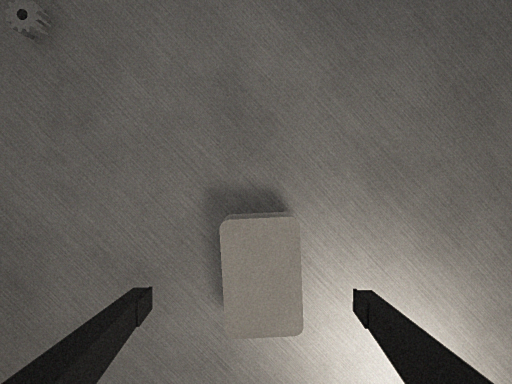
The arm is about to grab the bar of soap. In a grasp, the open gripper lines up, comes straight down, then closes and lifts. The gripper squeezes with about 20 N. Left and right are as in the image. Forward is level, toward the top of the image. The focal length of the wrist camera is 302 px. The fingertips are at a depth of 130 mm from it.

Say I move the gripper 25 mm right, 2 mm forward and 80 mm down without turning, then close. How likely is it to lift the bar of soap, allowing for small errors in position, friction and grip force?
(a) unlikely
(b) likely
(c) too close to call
a

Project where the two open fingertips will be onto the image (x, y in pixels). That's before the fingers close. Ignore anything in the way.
(226, 246) and (351, 247)

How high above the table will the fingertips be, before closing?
13 mm

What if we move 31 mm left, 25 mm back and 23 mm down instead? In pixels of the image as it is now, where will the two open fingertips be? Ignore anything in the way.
(108, 325) and (276, 327)

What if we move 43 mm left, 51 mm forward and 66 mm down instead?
(117, 174) and (253, 176)

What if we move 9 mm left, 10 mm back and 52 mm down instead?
(167, 277) and (309, 279)

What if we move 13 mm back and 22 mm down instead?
(167, 304) and (338, 306)
